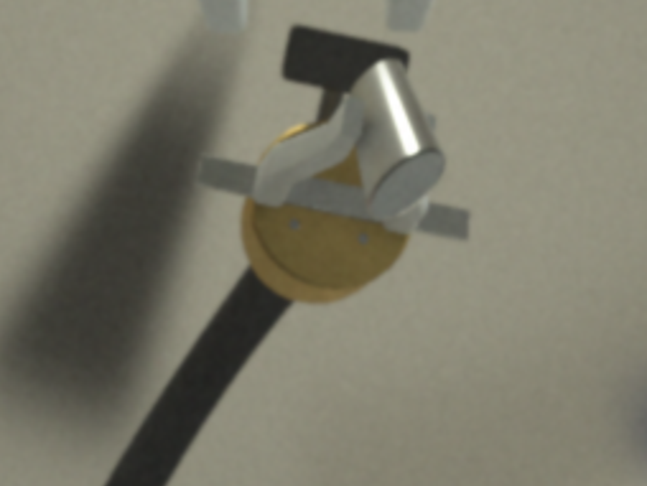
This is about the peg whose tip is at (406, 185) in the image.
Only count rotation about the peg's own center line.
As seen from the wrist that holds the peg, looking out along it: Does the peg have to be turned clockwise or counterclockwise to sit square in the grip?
Clockwise
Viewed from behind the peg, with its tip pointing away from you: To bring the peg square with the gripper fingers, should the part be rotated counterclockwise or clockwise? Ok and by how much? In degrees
31° clockwise
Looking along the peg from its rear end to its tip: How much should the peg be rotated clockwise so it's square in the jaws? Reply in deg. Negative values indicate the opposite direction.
31
